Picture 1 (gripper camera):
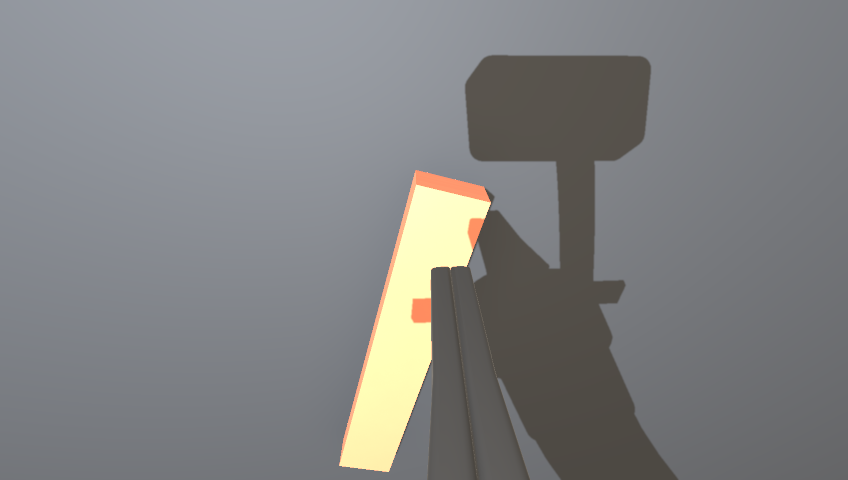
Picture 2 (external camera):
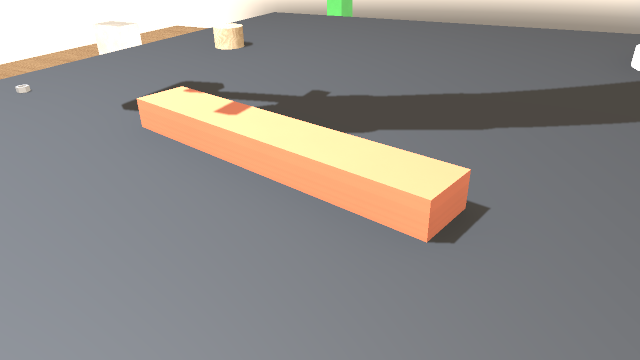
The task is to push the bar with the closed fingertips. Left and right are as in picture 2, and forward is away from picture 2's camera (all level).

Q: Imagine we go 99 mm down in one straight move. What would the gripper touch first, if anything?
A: The bar
